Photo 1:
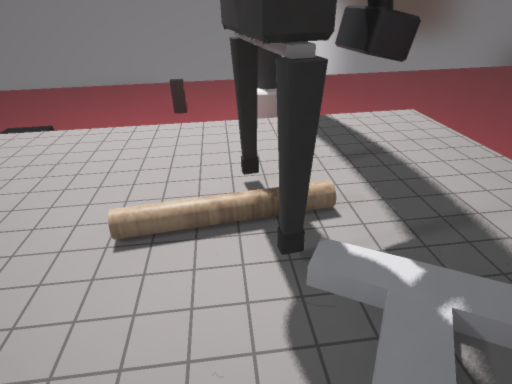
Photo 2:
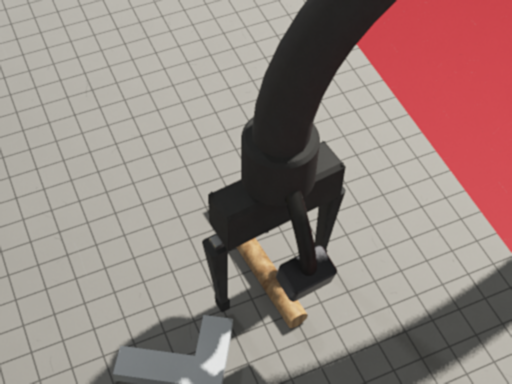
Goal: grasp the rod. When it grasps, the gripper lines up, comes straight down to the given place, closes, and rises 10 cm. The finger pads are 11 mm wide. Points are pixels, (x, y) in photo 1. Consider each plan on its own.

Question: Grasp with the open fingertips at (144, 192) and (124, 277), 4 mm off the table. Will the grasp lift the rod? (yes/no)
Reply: yes

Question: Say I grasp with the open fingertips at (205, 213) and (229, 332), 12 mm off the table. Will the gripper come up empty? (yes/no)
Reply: yes

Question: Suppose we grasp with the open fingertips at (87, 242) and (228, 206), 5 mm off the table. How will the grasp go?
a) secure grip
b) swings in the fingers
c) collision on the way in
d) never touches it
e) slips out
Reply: c

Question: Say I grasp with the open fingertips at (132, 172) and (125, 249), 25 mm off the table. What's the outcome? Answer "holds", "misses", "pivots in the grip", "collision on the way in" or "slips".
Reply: misses

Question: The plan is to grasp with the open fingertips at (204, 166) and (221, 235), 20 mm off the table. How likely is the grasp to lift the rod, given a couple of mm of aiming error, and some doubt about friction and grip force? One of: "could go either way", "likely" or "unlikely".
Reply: unlikely

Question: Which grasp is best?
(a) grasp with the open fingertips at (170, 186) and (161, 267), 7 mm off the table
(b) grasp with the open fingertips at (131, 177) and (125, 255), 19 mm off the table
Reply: (a)

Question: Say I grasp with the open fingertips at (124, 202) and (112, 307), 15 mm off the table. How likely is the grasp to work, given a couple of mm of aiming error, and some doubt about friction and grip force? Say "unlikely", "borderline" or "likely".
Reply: borderline

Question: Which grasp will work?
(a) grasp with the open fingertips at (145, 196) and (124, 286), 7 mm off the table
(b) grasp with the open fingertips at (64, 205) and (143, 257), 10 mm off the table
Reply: (a)
